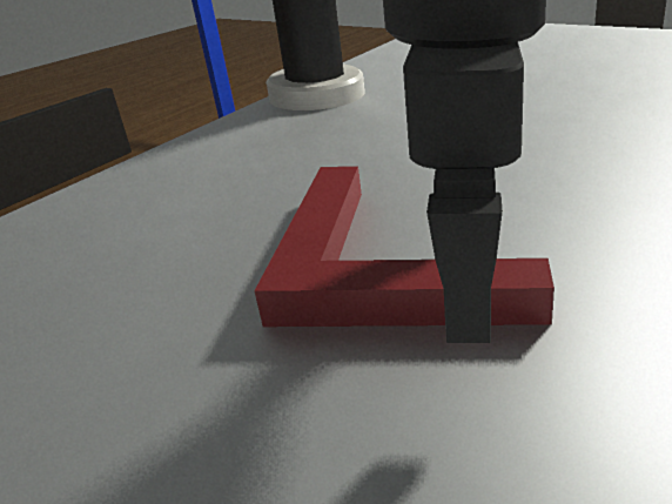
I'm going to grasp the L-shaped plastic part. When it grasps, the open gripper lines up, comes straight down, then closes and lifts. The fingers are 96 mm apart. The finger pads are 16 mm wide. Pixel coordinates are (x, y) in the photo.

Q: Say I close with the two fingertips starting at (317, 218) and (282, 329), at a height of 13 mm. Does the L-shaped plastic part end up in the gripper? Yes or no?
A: No
